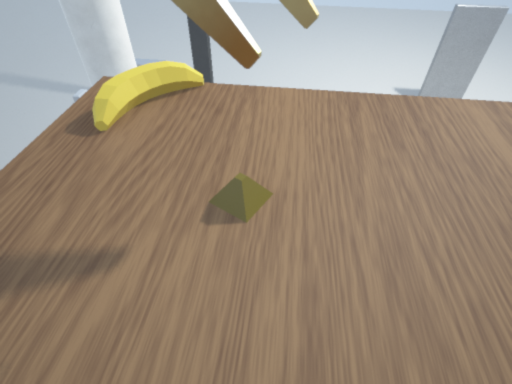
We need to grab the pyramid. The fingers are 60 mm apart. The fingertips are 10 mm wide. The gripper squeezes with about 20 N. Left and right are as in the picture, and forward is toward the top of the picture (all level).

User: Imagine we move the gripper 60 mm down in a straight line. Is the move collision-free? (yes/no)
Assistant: yes
